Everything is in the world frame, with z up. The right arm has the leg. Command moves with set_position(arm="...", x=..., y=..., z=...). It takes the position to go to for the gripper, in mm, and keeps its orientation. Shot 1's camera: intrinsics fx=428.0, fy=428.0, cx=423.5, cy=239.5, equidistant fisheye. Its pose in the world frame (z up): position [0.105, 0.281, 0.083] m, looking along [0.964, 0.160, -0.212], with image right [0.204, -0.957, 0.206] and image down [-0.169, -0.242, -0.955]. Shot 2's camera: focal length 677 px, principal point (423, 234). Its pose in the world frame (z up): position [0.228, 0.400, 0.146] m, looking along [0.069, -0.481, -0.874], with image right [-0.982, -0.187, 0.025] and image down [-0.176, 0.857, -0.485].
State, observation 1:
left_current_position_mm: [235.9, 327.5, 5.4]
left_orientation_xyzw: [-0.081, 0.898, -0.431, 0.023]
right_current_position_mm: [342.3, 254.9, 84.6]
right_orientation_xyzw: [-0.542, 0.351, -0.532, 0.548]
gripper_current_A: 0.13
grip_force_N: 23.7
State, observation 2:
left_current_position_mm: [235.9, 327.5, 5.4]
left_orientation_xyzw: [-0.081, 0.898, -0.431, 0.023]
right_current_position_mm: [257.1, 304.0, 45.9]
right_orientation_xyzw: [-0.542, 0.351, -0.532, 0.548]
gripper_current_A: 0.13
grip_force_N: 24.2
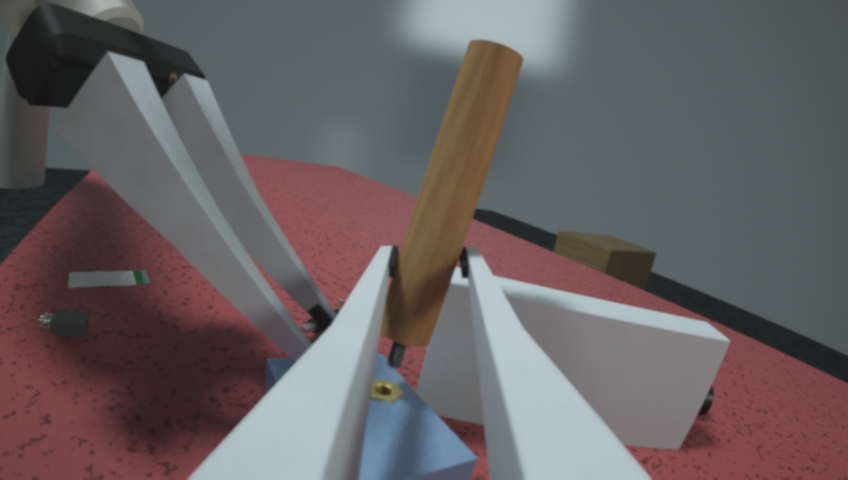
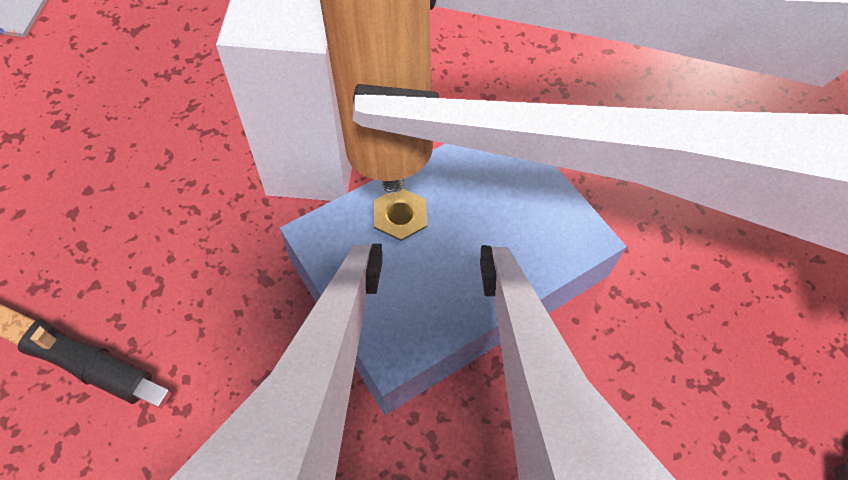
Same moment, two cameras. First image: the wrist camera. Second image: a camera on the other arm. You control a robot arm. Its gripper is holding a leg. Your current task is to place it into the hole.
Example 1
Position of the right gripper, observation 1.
[342.3, 254.9, 84.6]
